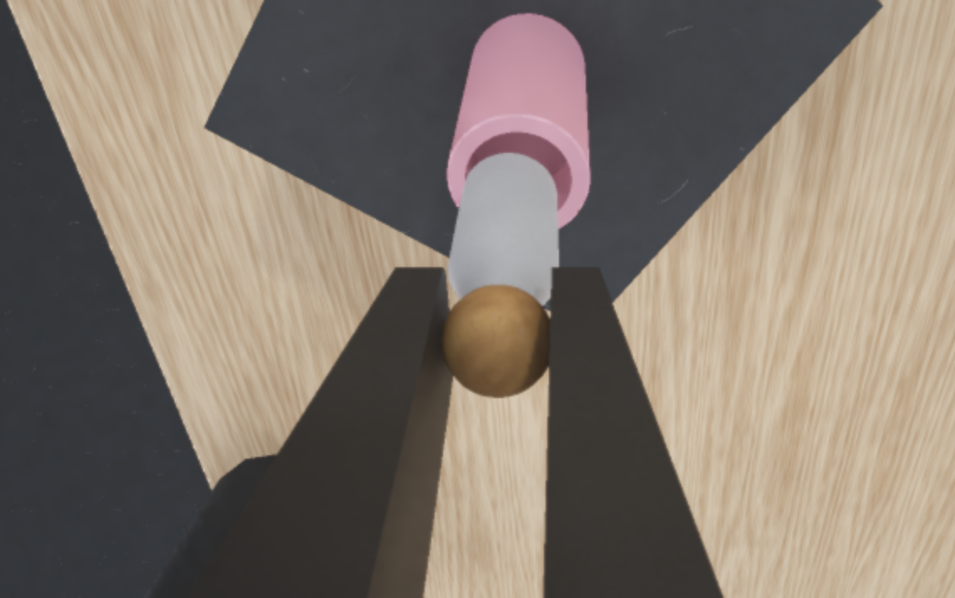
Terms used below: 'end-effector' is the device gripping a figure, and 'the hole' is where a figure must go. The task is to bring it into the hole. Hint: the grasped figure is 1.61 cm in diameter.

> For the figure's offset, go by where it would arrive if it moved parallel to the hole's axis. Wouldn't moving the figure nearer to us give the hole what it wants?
No
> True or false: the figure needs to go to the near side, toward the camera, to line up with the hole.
False
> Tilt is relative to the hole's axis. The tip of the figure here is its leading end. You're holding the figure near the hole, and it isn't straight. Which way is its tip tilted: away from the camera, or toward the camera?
away
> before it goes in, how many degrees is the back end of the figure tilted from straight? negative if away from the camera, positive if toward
+6°
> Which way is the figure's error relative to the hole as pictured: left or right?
Left
